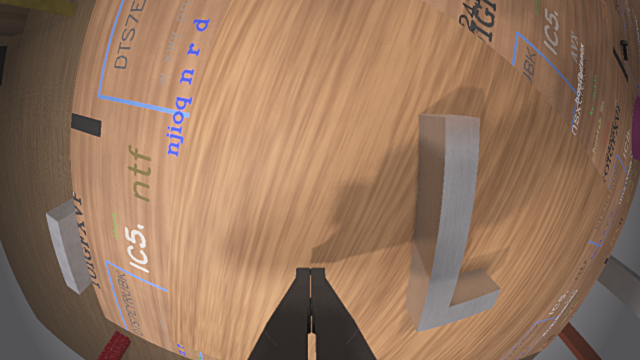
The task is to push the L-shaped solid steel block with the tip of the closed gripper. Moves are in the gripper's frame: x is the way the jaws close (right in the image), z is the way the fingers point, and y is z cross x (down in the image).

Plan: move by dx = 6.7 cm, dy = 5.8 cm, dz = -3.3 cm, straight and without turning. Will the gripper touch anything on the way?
No

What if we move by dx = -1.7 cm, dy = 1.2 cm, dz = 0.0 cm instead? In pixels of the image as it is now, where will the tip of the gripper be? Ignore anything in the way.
(280, 287)
